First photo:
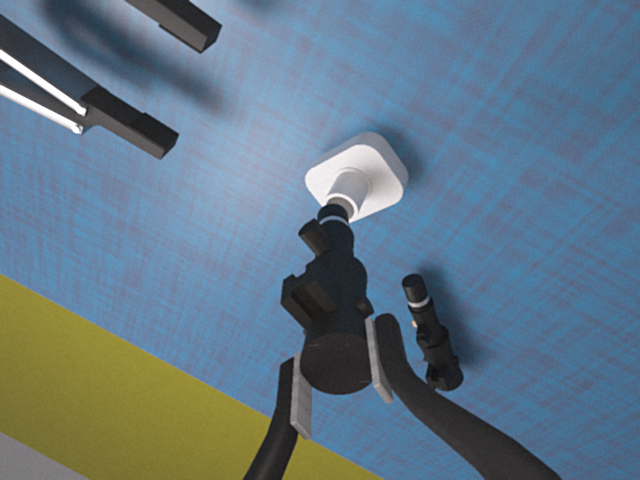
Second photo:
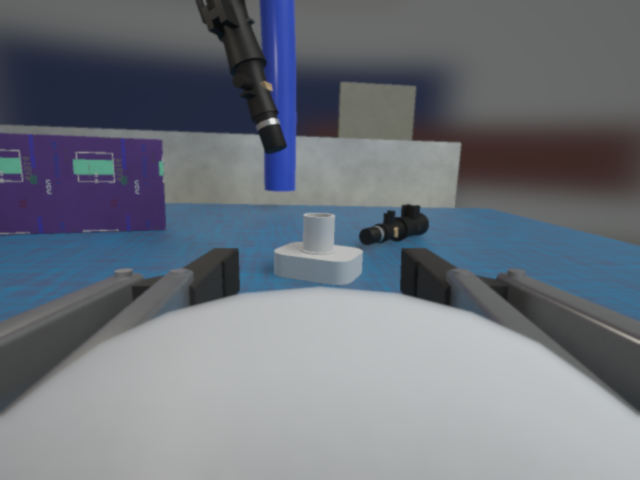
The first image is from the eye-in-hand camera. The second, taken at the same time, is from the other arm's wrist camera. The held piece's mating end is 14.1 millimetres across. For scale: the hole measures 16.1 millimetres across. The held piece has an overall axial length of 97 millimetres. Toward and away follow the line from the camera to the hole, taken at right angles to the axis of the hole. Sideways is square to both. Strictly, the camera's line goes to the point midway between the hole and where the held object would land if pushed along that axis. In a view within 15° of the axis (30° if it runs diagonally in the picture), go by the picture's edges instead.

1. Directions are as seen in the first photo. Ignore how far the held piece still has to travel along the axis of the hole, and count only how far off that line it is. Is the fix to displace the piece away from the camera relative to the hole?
Yes
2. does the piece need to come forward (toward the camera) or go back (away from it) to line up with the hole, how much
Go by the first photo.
back, 28 mm
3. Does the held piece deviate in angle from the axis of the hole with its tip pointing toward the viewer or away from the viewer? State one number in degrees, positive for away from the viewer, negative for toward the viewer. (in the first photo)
19
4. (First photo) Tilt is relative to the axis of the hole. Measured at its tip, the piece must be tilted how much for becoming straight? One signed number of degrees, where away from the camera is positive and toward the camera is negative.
-19°
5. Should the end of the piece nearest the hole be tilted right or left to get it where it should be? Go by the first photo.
right
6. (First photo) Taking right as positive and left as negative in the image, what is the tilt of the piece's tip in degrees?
-13°
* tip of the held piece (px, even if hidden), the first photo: (332, 217)
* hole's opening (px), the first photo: (340, 208)
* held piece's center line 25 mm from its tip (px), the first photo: (333, 243)
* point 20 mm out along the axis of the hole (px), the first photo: (328, 231)
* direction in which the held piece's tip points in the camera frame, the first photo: [0.00, -0.47, 0.88]
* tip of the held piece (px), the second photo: (276, 149)
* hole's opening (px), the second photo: (319, 215)
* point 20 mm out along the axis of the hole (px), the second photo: (320, 183)
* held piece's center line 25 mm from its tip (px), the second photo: (263, 110)
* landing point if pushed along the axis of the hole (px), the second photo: (275, 214)
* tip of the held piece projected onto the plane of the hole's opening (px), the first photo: (357, 170)
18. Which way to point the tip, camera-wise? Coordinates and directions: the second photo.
Away from the camera.
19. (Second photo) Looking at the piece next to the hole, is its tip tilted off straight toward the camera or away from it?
Its tip is tilted off toward the camera.
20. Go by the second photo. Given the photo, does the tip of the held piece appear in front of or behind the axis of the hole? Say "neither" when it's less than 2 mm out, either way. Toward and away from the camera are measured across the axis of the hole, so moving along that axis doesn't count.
in front
